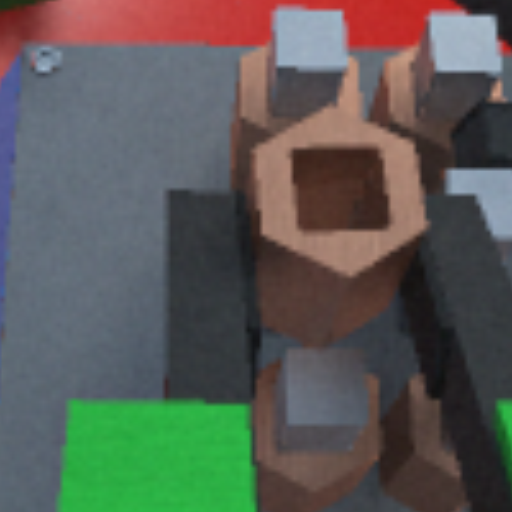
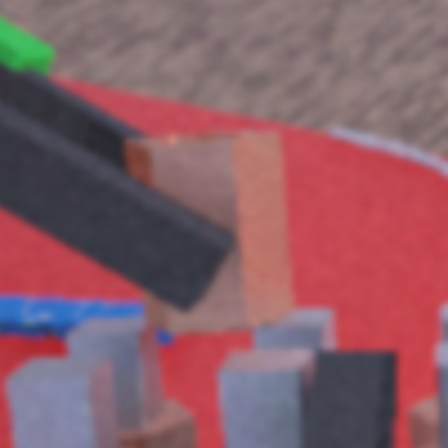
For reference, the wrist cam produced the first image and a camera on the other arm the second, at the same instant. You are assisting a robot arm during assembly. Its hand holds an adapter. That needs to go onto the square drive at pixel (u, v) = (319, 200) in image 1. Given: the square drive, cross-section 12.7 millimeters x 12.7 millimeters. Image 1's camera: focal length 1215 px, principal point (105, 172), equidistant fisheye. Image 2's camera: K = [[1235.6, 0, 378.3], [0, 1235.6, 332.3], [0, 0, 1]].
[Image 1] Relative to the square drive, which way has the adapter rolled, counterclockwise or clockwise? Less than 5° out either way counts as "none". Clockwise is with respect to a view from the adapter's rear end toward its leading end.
none
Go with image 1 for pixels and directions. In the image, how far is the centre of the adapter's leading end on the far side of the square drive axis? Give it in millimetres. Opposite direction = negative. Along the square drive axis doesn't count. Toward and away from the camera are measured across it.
-13
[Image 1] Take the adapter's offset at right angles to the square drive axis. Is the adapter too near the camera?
Yes
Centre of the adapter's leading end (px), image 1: (312, 274)
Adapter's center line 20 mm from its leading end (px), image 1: (329, 222)
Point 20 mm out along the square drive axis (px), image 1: (336, 142)
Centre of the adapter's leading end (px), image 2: (218, 317)
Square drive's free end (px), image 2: (293, 317)
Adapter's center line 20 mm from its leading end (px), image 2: (208, 204)
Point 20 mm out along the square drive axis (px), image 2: (284, 203)
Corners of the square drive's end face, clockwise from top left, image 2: (263, 311), (333, 308), (325, 324), (250, 327)
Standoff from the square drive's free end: 0 mm
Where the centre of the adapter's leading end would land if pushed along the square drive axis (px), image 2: (218, 318)
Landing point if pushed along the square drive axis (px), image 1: (312, 275)
